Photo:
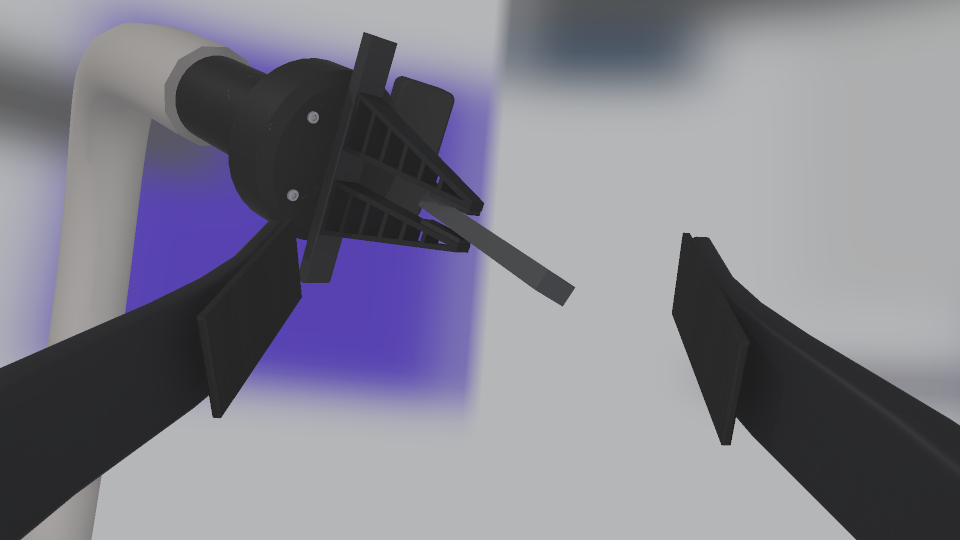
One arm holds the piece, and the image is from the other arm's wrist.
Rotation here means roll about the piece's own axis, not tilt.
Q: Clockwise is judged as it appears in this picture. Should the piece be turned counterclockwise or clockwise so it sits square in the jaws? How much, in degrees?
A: Counterclockwise, 18°
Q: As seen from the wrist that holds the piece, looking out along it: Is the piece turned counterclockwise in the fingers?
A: Yes
